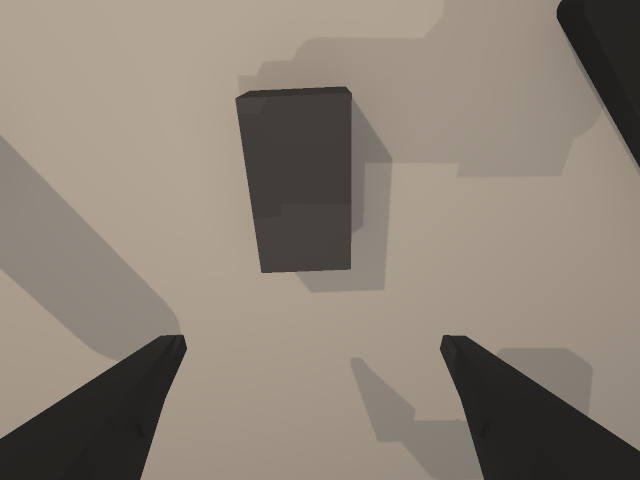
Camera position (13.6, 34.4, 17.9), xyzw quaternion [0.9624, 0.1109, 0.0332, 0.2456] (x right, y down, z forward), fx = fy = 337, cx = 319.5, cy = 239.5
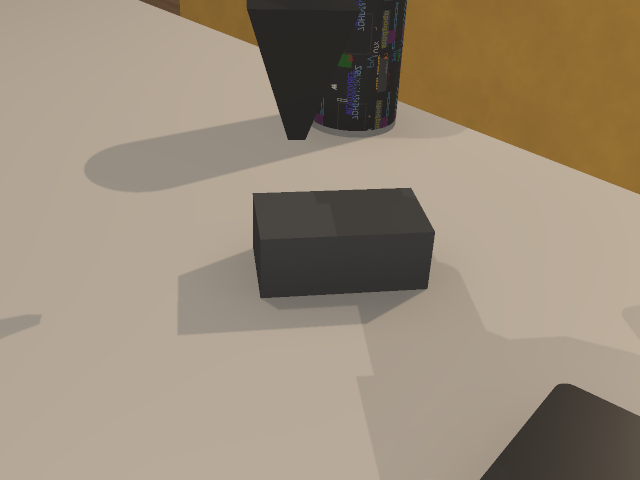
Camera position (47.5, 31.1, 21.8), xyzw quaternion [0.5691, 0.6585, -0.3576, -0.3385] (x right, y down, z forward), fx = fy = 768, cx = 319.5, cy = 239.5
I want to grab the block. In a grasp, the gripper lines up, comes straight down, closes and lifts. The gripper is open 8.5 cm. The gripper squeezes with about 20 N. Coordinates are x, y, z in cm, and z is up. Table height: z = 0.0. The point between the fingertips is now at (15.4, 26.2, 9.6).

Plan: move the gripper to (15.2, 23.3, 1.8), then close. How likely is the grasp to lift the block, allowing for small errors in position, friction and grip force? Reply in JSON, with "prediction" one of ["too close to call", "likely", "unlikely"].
{"prediction": "unlikely"}

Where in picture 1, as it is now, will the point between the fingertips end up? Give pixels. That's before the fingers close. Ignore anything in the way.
(300, 276)

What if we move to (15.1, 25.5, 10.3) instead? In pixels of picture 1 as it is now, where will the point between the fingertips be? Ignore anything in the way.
(301, 371)

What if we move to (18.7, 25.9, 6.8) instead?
(389, 309)
